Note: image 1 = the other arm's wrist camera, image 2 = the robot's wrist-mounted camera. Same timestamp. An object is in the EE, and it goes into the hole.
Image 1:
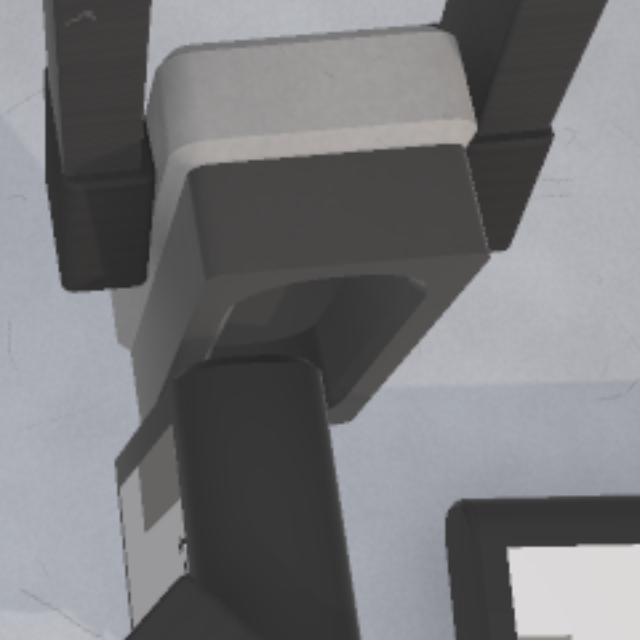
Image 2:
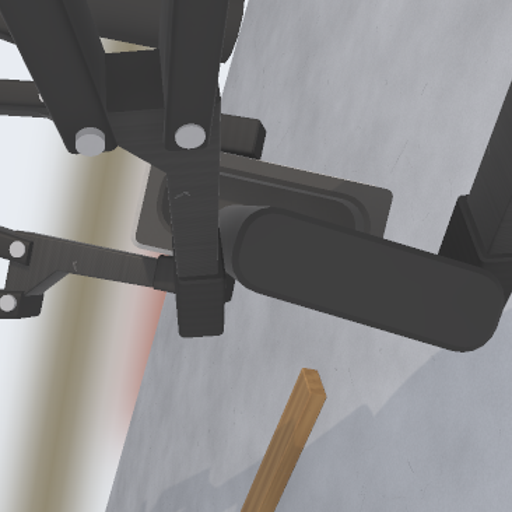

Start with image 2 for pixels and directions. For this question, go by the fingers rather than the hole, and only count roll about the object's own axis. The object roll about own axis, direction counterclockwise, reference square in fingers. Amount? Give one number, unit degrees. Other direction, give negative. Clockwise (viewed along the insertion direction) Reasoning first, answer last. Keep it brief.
Across its leading end, its midline runs from x=294, y=283 to x=311, y=231
Square in the fingers, that would run from x=304, y=284 to x=301, y=230
So it's rolled about 21° clockwise
=> -21

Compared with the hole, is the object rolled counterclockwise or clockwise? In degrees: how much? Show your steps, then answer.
Across its leading end, its midline runs from x=294, y=283 to x=311, y=231
Matched to the hole, that would run from x=296, y=284 to x=309, y=231
So it's rolled about 4° clockwise
=> Clockwise, 4 deg

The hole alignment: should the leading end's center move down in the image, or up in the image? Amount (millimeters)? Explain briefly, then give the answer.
Leading end at x=303, y=257, hole at x=263, y=216
Gap along the axis ≈ 1.9 mm
Pushed straight in, it lands at x=301, y=257
Its miss has a component of 40.7 px down in the image
Scale that way ≈ 4.06 px/mm
Offset = 40.7 / 4.06 = 10.0 mm
=> Up, 10.0 mm

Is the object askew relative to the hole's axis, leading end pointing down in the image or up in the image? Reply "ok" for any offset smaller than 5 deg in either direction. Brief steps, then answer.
Leading end at x=303, y=257
50 mm back along its center line: x=357, y=276
If it were straight, that would be at x=353, y=267
The difference has a component of 8.9 px down in the image
At about 5.41 px/mm, that's 8.9 / 5.41 = 1.6 mm
Its tail end leans asin(1.6 / 50) = 2° that way, so its leading end points up in the image
=> ok

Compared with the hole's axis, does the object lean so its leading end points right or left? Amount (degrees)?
Left, 1 deg

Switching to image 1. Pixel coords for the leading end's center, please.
x=206, y=413

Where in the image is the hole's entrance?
x=289, y=361

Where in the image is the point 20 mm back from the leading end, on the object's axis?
x=227, y=590

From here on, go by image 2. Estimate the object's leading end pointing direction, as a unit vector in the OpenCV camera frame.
[0.01, -0.10, 0.99]

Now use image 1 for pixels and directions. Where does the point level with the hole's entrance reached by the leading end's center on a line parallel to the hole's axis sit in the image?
x=203, y=396

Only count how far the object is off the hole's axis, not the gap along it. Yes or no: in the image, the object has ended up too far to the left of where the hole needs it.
Yes

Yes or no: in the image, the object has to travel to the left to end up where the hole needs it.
No

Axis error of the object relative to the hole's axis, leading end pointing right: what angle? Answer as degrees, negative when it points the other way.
2

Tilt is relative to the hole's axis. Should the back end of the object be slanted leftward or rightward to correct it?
It should be slanted rightward.
